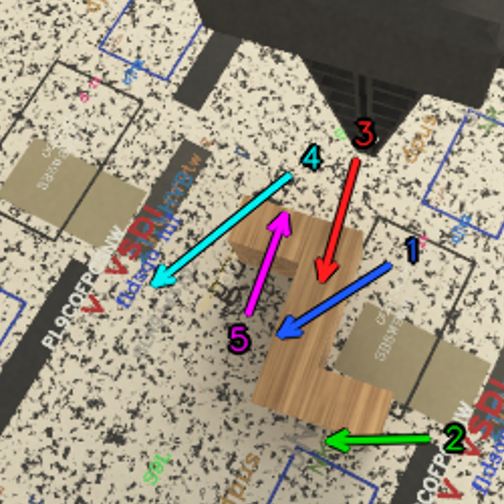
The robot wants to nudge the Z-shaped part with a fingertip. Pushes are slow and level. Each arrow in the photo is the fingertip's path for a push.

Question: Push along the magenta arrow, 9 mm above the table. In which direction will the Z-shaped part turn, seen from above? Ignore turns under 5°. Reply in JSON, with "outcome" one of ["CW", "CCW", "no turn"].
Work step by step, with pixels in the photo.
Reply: The push goes from (248, 313) to (284, 215).
In the photo, it goes mostly up.
The center of mass is at (311, 322).
The push's line passes left of the center of mass.
Pushing up, left of the center of mass, turns it clockwise.
Answer: {"outcome": "CW"}
